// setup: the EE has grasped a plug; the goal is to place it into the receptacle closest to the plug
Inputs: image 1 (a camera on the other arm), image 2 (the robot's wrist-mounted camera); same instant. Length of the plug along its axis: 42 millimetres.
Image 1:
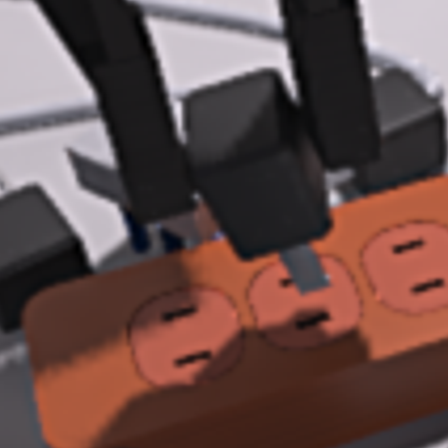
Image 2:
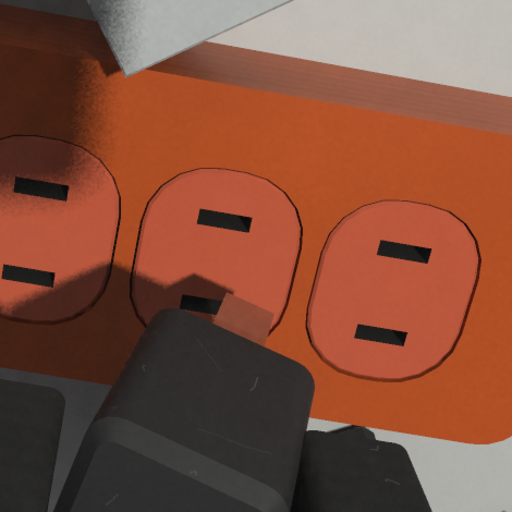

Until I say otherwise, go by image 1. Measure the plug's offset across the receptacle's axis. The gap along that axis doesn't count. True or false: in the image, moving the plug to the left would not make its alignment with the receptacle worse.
True

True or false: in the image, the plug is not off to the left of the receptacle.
True

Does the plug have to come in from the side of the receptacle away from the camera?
No

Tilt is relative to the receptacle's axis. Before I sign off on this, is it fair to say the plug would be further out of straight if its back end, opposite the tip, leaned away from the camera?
No

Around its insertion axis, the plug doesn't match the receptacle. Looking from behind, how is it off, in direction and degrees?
Clockwise by 10°

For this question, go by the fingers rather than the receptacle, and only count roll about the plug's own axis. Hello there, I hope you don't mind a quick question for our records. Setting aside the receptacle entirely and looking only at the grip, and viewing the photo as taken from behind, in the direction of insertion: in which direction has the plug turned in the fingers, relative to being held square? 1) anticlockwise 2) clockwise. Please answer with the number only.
2

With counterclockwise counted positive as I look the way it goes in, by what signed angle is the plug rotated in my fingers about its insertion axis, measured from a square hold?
-10°

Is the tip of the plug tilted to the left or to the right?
The tip is tilted to the right.

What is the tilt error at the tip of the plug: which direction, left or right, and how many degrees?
Right, 12°

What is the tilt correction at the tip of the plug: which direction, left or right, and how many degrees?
Left, 12°
